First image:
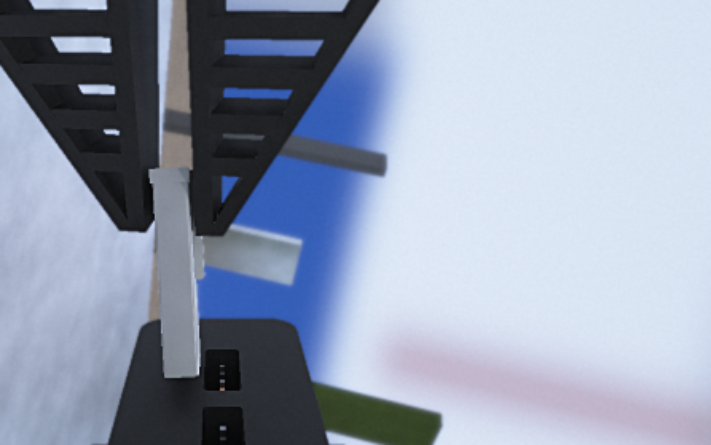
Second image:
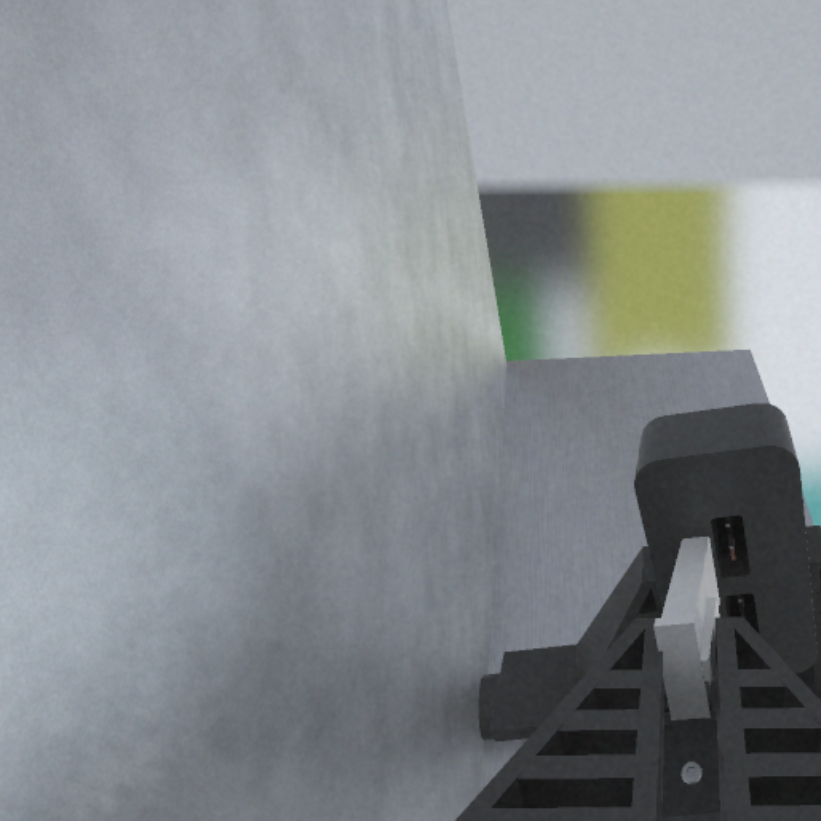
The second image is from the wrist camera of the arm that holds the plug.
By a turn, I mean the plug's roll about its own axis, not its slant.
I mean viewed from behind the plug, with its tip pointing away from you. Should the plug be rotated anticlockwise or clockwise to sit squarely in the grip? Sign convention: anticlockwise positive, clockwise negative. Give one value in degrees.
-9
